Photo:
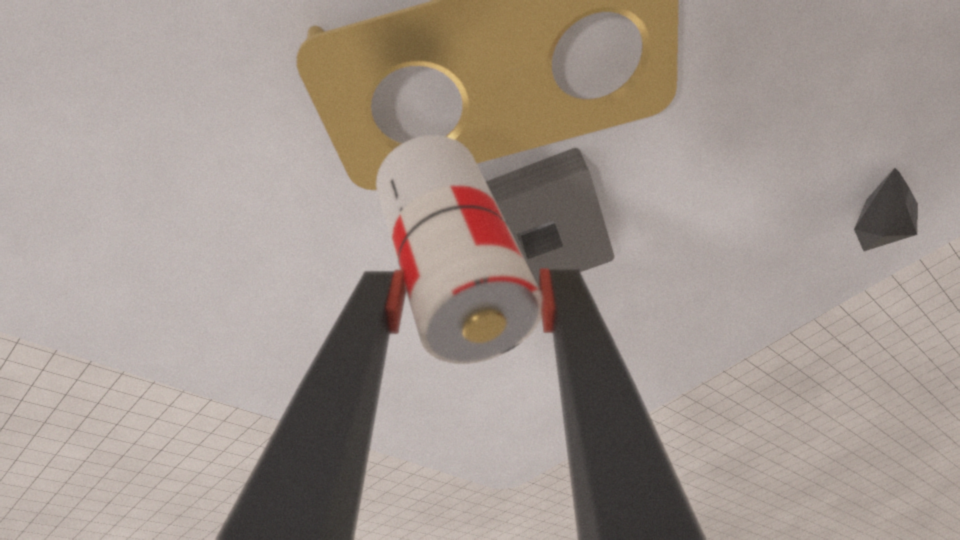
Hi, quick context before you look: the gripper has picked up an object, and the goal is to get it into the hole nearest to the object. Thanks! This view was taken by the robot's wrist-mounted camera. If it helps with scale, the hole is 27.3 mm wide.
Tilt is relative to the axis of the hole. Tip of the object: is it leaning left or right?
Left.
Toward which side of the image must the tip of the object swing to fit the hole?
Right
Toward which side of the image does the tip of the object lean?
Left
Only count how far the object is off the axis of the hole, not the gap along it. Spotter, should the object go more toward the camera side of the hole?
No
